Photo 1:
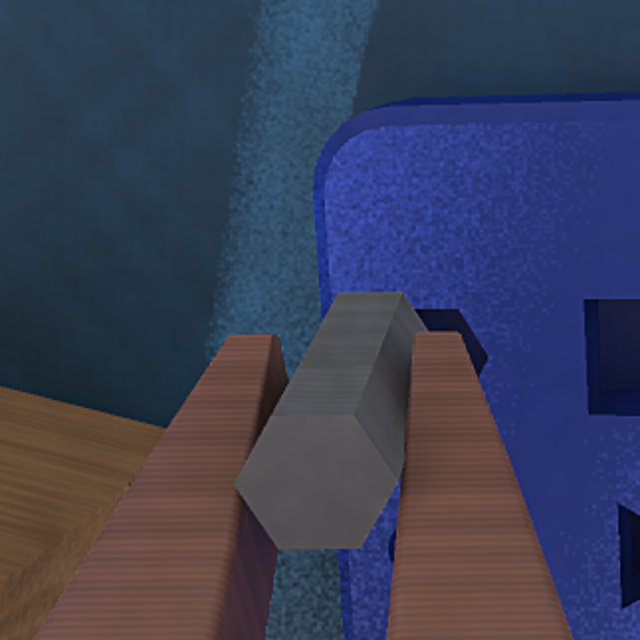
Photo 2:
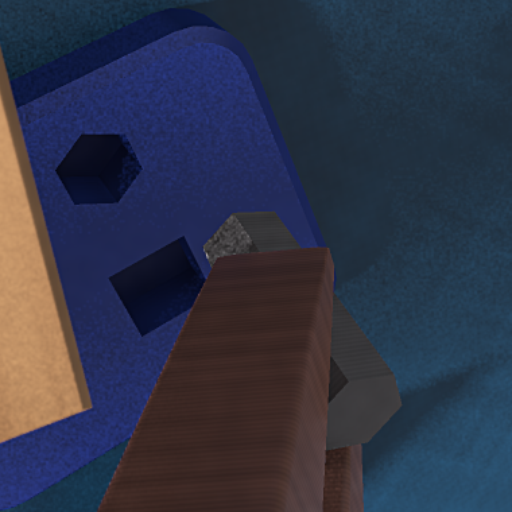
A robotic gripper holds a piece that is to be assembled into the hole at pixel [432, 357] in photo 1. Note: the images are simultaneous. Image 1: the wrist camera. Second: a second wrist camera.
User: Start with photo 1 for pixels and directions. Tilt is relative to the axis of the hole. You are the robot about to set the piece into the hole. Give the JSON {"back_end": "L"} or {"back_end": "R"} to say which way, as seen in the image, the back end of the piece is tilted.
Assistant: {"back_end": "R"}

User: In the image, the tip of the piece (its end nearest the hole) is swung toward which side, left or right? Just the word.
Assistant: left

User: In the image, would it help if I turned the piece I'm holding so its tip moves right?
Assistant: Yes

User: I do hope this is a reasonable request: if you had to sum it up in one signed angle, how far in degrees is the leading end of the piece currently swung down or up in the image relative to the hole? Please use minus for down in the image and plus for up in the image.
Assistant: +3°

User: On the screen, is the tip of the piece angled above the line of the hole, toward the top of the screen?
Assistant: Yes

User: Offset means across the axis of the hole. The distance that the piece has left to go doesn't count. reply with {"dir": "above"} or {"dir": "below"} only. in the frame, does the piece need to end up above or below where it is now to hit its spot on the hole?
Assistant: {"dir": "below"}

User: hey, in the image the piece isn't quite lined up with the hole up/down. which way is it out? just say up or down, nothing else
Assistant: up

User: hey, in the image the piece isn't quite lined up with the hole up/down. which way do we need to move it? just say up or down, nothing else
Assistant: down

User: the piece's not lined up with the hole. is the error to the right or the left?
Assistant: to the right

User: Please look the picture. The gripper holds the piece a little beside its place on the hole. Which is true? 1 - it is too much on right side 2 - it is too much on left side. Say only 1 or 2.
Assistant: 1

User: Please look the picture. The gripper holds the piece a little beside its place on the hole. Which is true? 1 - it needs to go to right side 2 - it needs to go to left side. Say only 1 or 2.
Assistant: 2

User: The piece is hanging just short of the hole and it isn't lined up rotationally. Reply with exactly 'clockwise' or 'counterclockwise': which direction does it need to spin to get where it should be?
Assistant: counterclockwise

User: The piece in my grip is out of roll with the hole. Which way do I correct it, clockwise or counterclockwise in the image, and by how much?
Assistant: Counterclockwise, by 2°.

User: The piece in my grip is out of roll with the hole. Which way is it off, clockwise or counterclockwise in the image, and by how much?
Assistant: Clockwise, by 2°.
